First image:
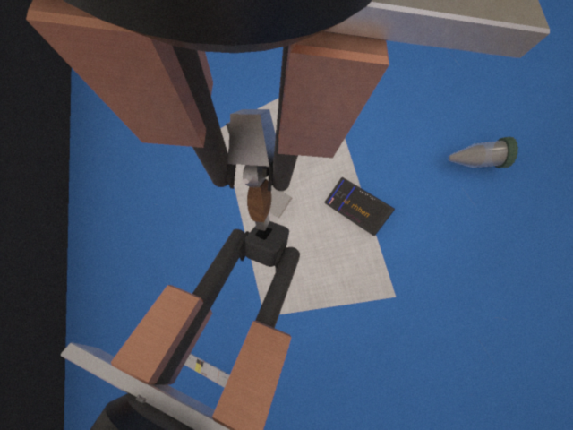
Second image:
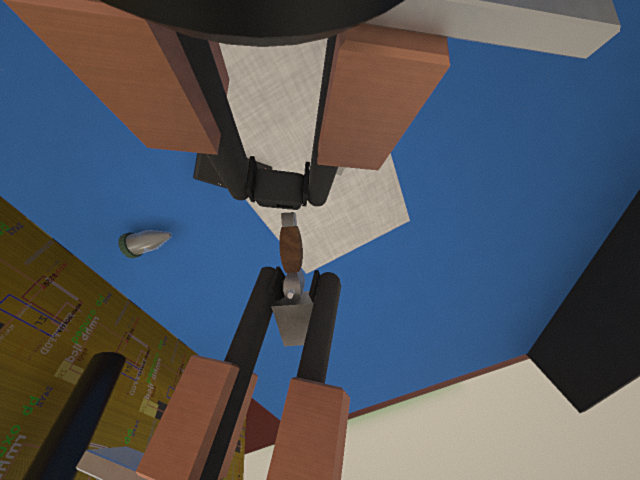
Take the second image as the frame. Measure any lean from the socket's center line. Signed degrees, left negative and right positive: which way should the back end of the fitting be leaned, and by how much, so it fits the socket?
-9.4°
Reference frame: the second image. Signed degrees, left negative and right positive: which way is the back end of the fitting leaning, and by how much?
+9.4°
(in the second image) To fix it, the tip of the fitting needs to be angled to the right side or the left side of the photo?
It needs to be angled to the right side.
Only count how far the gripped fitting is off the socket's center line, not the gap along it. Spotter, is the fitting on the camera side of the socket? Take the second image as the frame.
No
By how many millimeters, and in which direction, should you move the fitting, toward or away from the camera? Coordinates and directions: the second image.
3.1 mm toward the camera
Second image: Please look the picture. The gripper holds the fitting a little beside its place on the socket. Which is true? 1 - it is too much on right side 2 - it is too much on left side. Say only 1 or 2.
1
